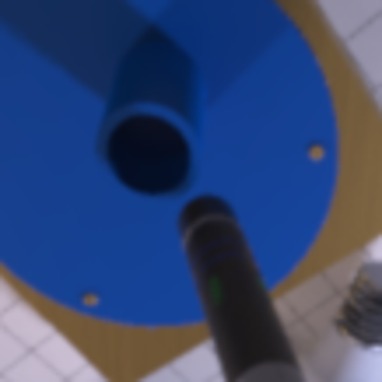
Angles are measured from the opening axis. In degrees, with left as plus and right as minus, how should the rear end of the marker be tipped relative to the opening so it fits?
+10°

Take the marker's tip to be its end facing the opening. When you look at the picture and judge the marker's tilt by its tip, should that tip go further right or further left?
The tip should go further right.

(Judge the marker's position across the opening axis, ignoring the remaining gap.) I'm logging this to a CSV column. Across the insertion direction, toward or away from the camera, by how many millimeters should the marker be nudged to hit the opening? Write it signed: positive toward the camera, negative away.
12

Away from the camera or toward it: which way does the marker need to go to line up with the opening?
toward

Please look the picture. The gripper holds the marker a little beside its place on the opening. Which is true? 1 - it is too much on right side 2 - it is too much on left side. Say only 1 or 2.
1

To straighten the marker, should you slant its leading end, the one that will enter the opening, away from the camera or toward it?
toward

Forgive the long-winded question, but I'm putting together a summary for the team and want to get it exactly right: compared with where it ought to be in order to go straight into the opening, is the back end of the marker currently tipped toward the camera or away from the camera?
Toward

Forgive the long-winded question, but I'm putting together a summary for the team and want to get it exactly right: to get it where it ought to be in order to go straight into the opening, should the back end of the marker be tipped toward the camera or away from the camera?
Away
